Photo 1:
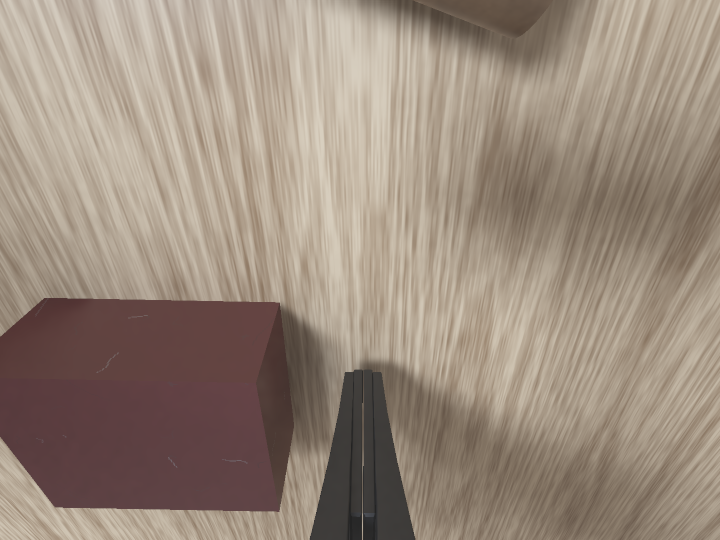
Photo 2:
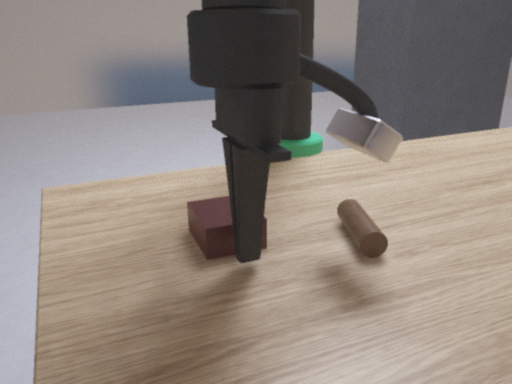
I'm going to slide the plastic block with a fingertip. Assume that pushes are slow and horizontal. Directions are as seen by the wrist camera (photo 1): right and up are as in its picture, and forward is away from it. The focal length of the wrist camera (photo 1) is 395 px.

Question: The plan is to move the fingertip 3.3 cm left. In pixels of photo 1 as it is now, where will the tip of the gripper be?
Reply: (245, 387)

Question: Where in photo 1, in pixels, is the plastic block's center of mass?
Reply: (164, 407)

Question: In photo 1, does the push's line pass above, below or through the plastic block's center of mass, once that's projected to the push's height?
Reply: Through it

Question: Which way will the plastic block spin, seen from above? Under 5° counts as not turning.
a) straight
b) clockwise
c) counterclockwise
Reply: a
